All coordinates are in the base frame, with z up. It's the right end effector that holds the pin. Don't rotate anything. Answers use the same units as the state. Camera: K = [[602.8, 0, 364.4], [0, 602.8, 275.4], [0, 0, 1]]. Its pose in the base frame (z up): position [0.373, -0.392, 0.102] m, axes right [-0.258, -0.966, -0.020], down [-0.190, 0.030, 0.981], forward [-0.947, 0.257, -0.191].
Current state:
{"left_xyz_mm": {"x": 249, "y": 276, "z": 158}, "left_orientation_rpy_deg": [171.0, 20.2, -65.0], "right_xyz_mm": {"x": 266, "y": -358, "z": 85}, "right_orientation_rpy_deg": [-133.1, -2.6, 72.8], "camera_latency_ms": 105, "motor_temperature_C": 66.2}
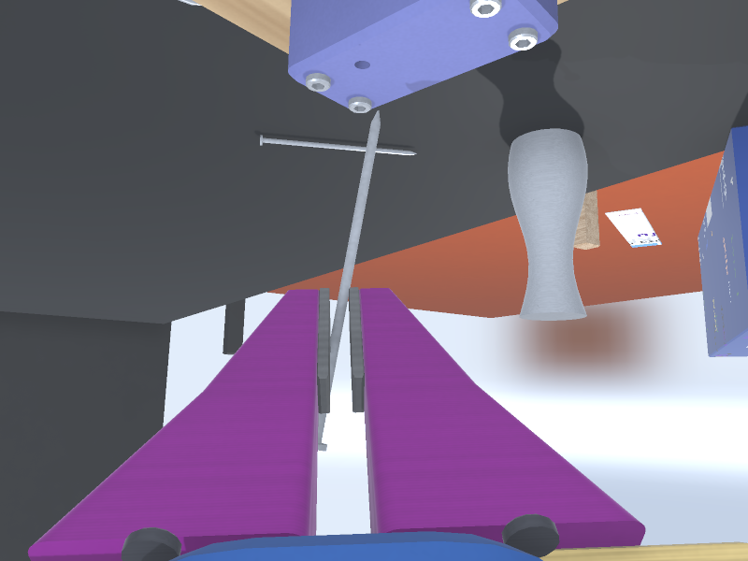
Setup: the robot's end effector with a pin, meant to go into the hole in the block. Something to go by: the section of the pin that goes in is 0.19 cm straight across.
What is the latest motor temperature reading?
66.2 C
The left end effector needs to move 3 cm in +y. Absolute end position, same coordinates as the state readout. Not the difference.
{"x": 249, "y": 306, "z": 158}
